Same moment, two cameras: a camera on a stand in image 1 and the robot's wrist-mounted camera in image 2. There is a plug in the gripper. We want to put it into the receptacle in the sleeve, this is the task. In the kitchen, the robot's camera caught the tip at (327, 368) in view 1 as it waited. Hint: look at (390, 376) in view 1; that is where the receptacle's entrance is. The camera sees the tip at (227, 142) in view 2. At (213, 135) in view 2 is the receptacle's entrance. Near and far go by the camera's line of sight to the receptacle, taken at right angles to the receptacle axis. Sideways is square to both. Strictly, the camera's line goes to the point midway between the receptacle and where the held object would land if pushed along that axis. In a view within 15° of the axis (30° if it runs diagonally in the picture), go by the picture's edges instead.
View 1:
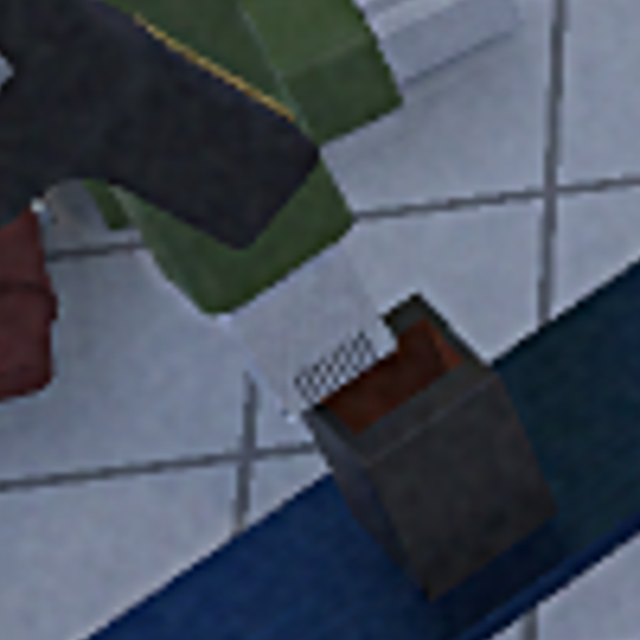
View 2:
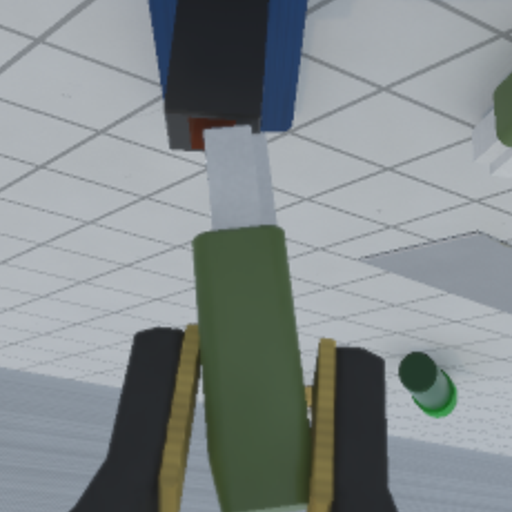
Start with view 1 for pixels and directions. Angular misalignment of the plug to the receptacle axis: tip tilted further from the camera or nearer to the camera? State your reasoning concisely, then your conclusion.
If it were straight, the plug would be seen about 43° from end-on
It's seen about 53° from end-on
Its rear end leans 53 - 43 = 10° further from the camera, so its tip points nearer to the camera
=> nearer
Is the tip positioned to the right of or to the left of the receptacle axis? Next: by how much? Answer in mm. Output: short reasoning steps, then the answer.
Tip at (327, 368), receptacle at (390, 376)
Gap along the axis ≈ 2.8 mm
Pushed straight in, it lands at (337, 387)
Its miss has a component of 52.8 px to the left
Scale that way ≈ 11.22 px/mm
Offset = 52.8 / 11.22 = 4.7 mm
=> 4.7 mm left
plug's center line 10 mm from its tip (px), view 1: (282, 288)
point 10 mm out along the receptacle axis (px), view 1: (357, 306)
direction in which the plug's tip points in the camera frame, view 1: [0.23, 0.66, 0.72]
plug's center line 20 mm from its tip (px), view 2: (241, 281)
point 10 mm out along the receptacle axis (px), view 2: (207, 199)
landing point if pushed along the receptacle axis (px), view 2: (229, 124)
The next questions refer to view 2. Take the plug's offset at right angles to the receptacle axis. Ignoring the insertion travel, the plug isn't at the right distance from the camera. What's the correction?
Move it farther from the camera.
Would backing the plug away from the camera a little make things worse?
No
